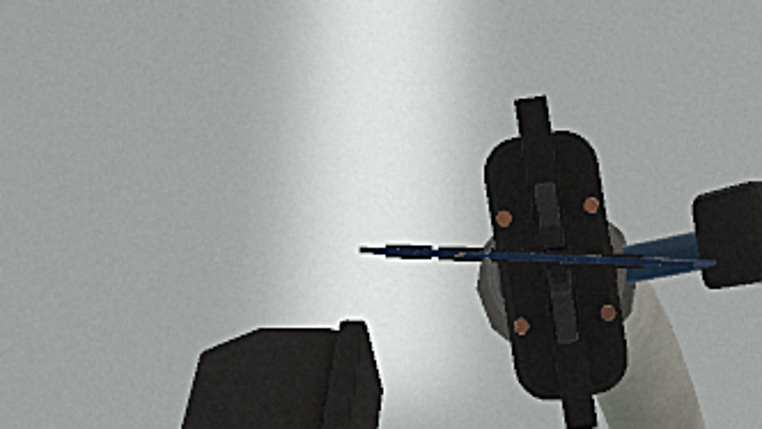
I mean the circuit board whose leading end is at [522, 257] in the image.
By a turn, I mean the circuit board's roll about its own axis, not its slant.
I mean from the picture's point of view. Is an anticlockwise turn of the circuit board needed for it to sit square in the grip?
Yes

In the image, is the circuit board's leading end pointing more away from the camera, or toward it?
Toward
